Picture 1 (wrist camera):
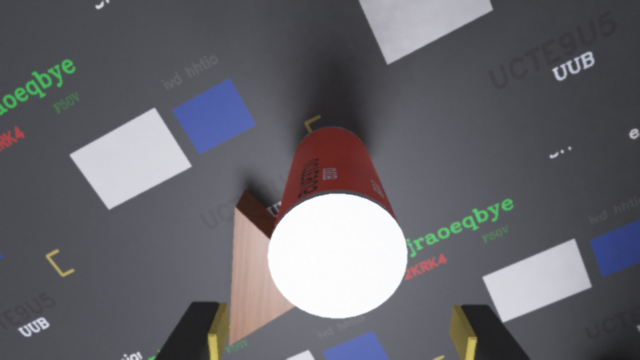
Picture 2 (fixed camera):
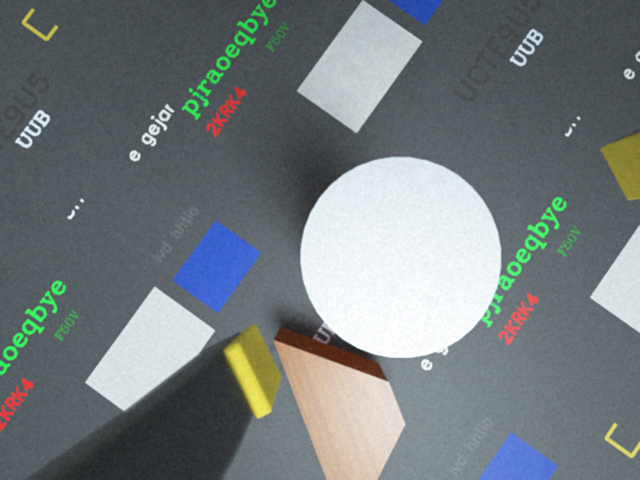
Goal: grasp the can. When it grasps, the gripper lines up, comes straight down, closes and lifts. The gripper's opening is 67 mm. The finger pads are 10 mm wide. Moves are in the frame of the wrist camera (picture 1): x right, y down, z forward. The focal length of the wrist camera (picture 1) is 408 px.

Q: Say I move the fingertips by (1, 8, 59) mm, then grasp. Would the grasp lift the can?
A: No.
